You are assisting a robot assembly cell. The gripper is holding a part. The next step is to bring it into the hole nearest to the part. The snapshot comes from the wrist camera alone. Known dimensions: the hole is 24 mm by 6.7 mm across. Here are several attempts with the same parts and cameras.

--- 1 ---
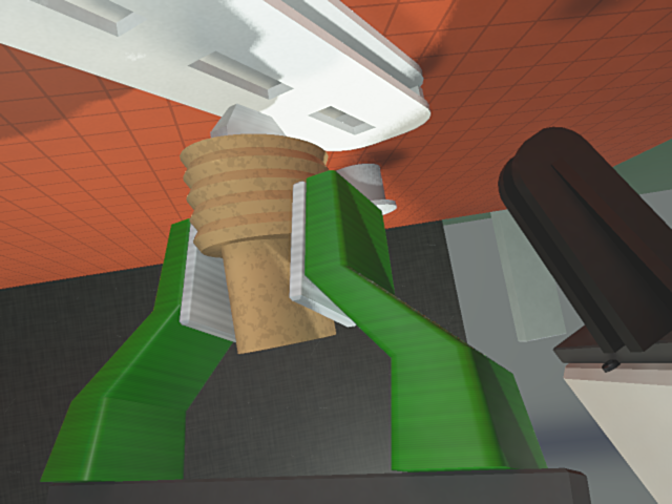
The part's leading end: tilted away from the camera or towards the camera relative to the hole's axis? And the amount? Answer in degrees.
0°
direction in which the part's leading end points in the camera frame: [-0.18, -0.98, 0.11]

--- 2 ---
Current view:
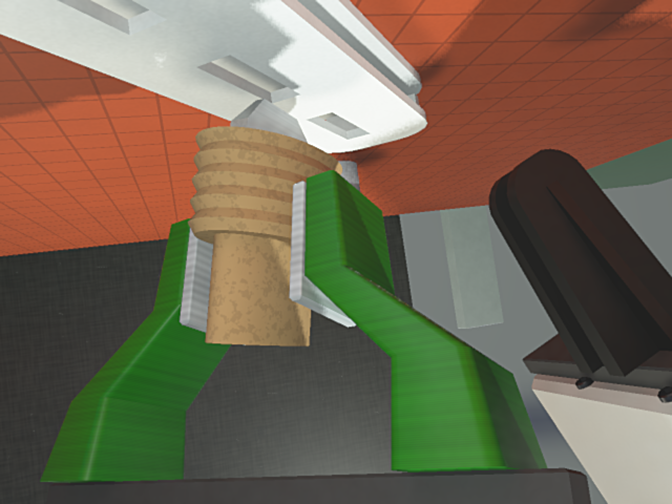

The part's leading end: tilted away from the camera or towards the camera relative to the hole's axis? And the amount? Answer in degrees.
3° away
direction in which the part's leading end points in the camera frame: [0.05, -0.99, 0.13]

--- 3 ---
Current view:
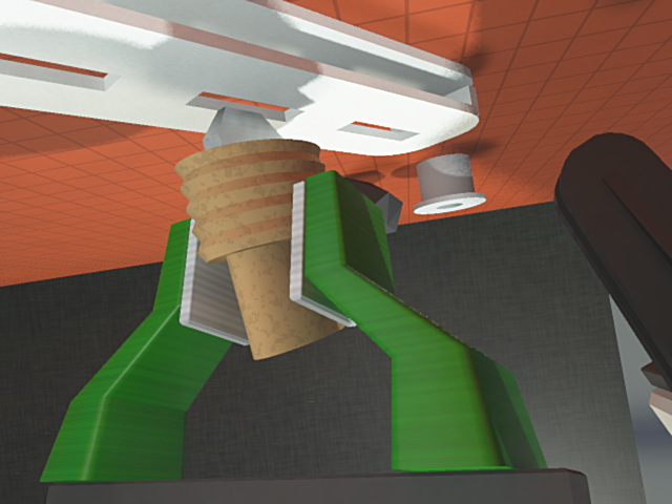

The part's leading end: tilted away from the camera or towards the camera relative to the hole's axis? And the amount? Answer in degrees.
2° towards
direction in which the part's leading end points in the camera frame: [-0.27, -0.96, 0.03]

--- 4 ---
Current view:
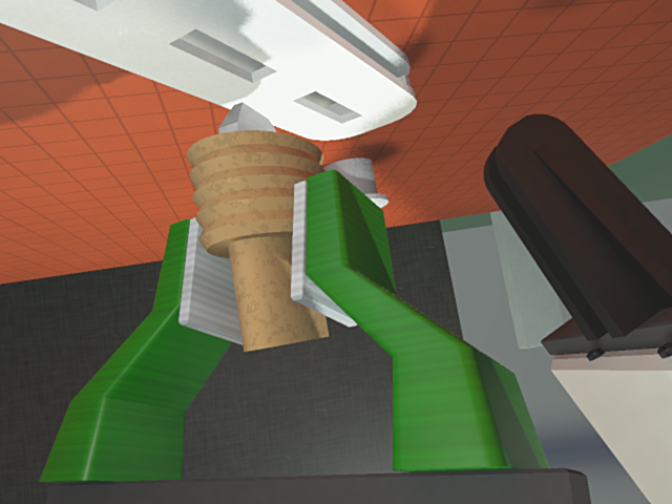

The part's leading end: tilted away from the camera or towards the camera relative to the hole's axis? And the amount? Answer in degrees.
0°
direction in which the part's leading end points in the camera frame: [-0.17, -0.98, 0.12]

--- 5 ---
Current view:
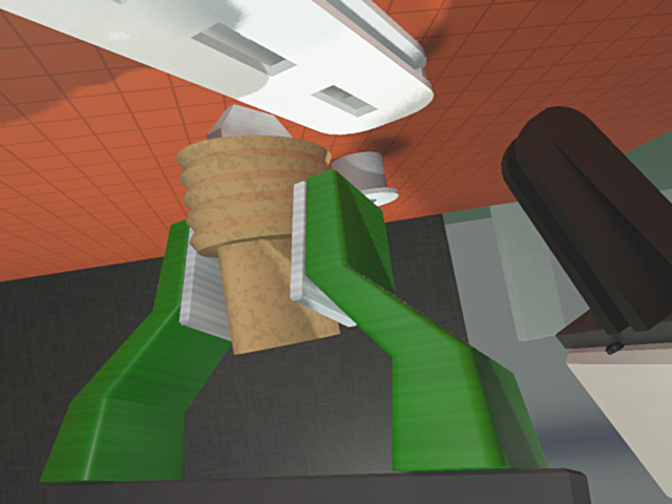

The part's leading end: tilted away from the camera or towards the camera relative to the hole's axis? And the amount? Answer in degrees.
0°
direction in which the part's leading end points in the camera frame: [-0.18, -0.98, 0.11]

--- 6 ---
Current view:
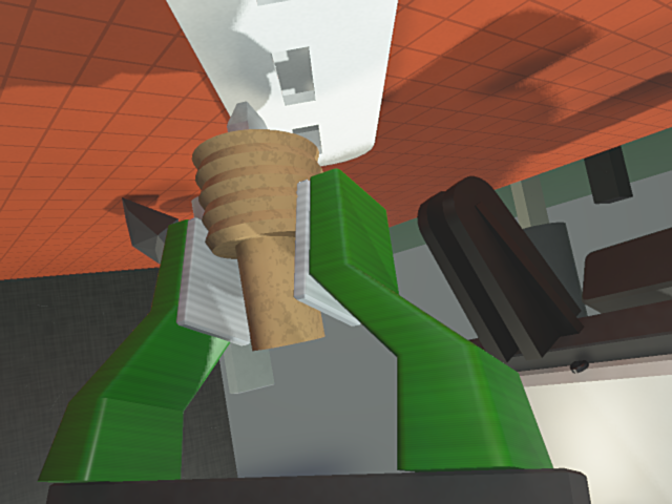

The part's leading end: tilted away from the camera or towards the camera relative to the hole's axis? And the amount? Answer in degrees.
0°
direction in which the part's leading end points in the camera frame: [-0.18, -0.98, 0.11]

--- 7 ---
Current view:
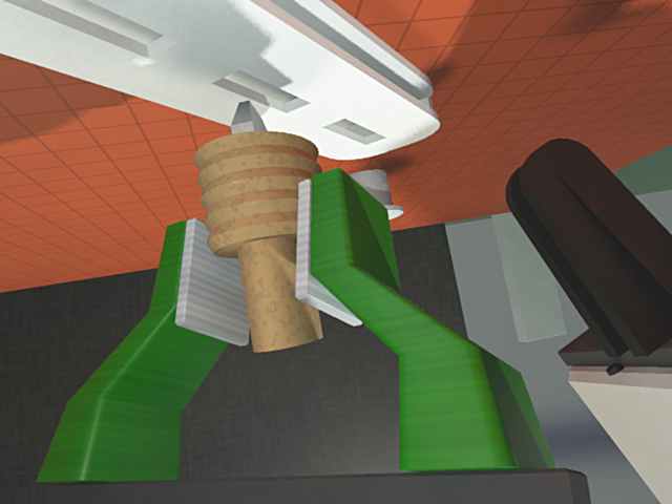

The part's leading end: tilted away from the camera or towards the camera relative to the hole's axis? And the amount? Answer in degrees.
2° towards
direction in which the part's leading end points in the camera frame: [-0.17, -0.98, 0.08]

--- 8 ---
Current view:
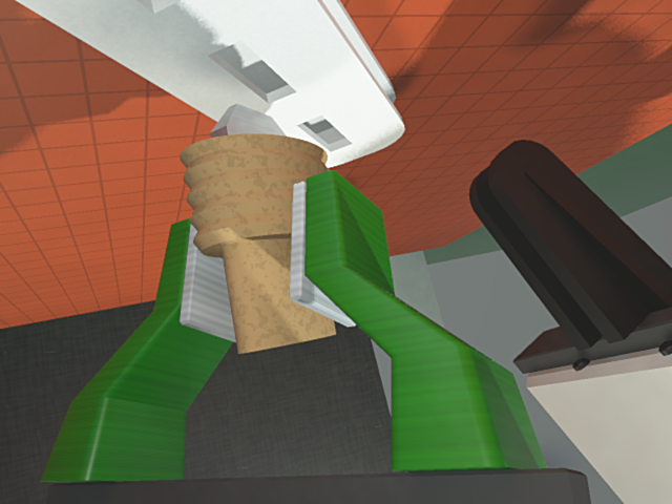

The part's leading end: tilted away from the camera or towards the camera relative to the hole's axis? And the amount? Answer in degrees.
4° towards
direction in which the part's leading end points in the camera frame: [-0.18, -0.98, 0.11]
